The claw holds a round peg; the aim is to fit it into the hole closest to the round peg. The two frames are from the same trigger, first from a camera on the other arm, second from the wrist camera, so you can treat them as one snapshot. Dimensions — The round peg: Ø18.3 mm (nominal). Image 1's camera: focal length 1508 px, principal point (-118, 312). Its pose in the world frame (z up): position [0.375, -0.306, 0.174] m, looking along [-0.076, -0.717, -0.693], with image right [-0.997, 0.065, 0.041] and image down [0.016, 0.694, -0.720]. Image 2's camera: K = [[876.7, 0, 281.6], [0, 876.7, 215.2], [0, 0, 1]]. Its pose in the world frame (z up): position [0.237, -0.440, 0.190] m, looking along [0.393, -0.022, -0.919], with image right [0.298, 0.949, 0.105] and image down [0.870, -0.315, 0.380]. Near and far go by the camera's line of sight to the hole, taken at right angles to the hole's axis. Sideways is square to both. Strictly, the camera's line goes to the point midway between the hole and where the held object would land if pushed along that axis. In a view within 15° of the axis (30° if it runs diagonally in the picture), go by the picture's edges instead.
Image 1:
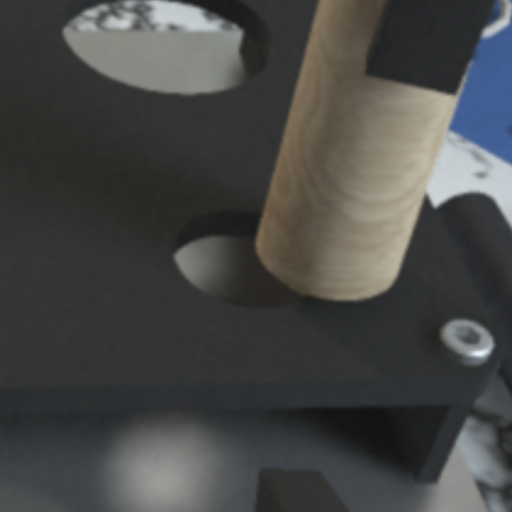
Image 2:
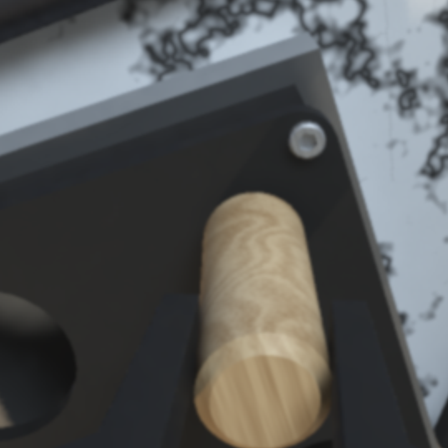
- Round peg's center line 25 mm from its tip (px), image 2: (258, 300)

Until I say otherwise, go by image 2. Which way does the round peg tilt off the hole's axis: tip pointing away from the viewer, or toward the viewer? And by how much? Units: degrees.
0.1 degrees toward
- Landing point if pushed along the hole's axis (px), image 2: (253, 233)
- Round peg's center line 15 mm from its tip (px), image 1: (351, 174)
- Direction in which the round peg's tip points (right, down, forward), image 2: [-0.06, -0.39, 0.92]
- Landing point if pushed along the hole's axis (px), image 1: (321, 270)

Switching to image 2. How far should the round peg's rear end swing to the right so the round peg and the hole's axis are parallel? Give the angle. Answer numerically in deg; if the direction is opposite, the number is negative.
2.8

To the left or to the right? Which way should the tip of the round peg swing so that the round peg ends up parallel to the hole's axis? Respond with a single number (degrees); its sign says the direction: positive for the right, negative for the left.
-2.8
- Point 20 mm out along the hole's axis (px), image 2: (264, 333)
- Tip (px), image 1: (322, 266)

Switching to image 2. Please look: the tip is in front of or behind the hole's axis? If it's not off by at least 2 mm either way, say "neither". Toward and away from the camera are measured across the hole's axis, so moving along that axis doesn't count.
In front
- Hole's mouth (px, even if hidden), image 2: (255, 280)
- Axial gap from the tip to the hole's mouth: 1 mm
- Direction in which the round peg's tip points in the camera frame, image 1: [-0.04, 0.75, 0.66]
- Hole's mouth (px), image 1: (247, 257)
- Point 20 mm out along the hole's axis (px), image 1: (281, 137)
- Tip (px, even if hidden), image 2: (253, 235)
